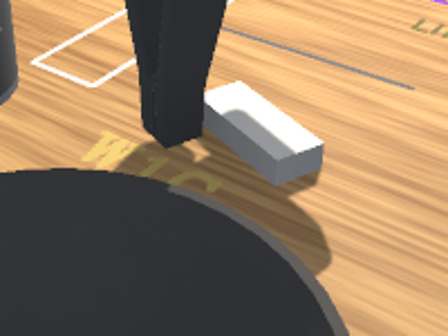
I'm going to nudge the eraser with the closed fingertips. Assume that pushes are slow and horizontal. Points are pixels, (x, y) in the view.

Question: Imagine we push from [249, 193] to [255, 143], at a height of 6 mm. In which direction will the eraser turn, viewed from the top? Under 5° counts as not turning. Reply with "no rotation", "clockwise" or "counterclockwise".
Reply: counterclockwise
